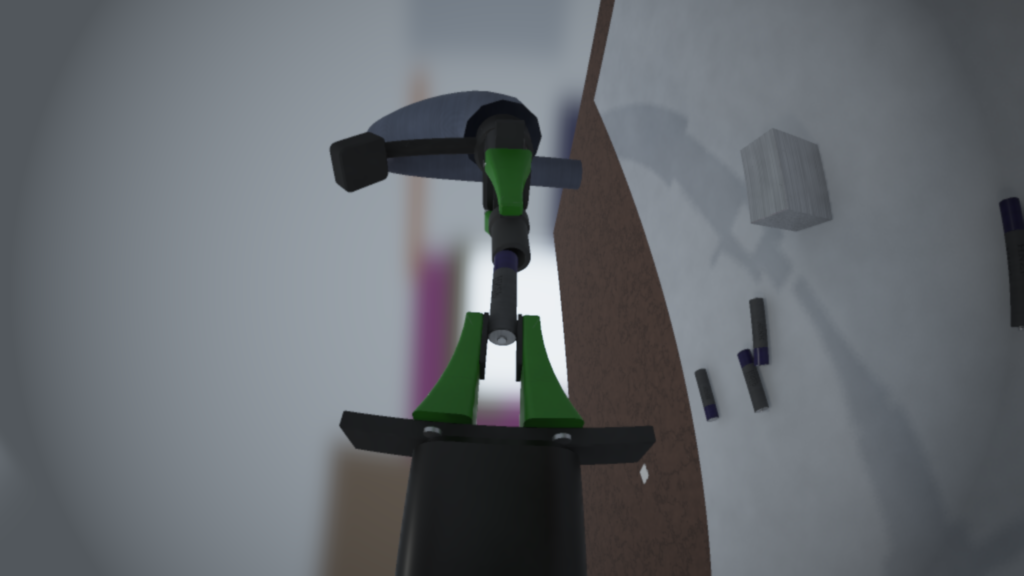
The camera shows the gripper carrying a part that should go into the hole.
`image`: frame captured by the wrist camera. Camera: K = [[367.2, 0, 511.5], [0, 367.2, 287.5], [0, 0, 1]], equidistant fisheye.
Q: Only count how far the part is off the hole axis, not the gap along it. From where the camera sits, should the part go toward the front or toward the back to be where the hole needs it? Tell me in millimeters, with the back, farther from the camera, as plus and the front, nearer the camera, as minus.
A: +4.9 mm
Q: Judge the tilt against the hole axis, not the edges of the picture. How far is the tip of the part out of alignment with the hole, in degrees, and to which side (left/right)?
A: 4 degrees, right
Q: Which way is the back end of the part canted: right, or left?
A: It's canted left.
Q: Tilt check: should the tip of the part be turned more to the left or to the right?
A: left
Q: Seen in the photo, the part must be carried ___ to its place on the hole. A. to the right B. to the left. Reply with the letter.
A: A
